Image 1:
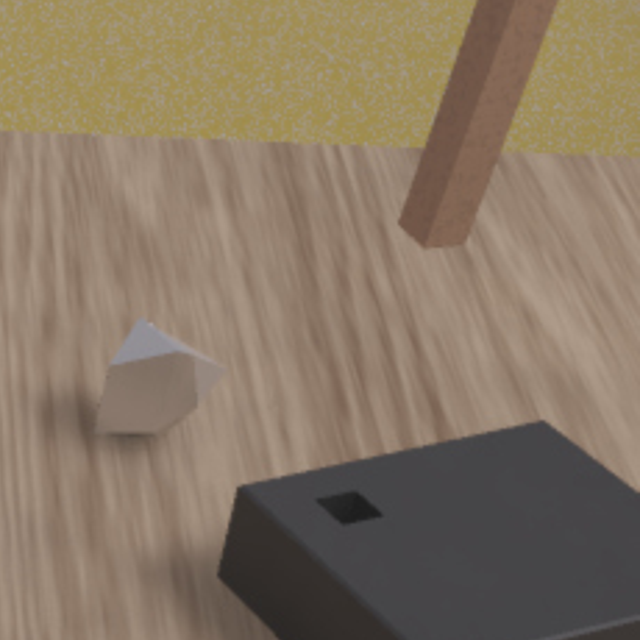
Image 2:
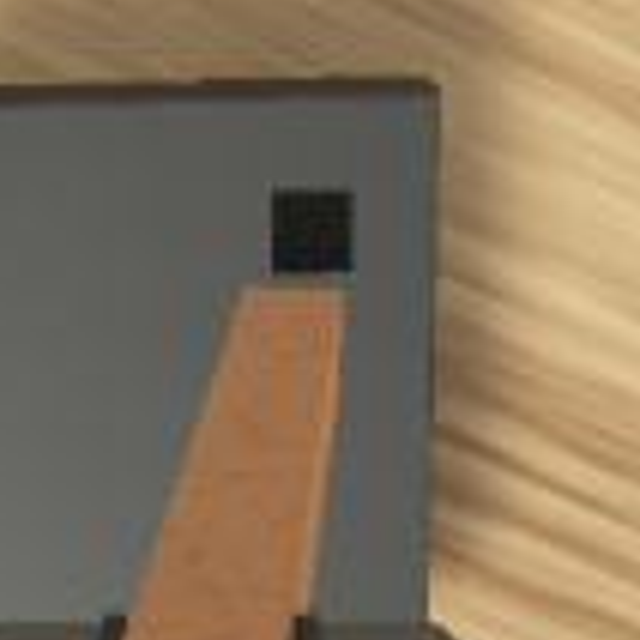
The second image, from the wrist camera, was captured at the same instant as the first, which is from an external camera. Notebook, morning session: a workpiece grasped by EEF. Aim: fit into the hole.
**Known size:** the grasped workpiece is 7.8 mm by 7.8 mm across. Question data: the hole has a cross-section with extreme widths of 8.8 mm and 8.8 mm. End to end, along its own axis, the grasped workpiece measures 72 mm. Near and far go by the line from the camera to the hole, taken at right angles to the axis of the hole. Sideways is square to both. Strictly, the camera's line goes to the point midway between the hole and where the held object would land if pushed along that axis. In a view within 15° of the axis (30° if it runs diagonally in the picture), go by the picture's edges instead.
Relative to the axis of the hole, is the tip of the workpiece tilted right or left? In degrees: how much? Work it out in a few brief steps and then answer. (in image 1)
Tip at (430, 236)
30 mm back along its center line: (498, 50)
If it were straight, that would be at (482, 46)
The difference has a component of 17.2 px right
At about 6.99 px/mm, that's 17.2 / 6.99 = 2.5 mm
Its tail end leans asin(2.5 / 30) = 5° that way, so its tip points left
Final answer: left, 5°
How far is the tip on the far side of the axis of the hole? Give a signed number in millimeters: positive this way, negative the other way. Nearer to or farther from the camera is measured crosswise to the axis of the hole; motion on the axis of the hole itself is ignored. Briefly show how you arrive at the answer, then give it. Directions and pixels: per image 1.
Tip at (430, 236), hole at (349, 507)
Gap along the axis ≈ 51.6 mm
Pushed straight in, it lands at (354, 514)
Its miss has a component of 5.9 px towards the camera
Scale that way ≈ 3.01 px/mm
Offset = 5.9 / 3.01 = 2.0 mm
Final answer: -2.0
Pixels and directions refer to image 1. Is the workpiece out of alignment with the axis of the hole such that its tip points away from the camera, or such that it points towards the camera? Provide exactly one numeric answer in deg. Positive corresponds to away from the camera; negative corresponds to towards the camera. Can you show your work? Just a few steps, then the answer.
Tip at (430, 236)
30 mm back along its center line: (498, 50)
If it were straight, that would be at (482, 46)
The difference has a component of 1.1 px towards the camera
At about 2.54 px/mm, that's 1.1 / 2.54 = 0.4 mm
Its tail end leans asin(0.4 / 30) = 1° that way, so its tip points away from the camera
Final answer: 1
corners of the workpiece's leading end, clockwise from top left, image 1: (400, 227), (436, 223), (460, 244), (424, 249)
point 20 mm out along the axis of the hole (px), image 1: (376, 406)
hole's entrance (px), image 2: (312, 232)
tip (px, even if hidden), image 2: (292, 334)
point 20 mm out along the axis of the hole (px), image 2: (314, 267)
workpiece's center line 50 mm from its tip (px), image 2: (237, 574)
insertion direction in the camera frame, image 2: [0.04, -0.40, 0.91]
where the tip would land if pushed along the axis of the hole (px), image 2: (291, 228)
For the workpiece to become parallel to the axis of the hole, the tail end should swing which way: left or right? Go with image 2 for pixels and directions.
right
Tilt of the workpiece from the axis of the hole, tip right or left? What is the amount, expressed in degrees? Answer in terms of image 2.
right, 4°
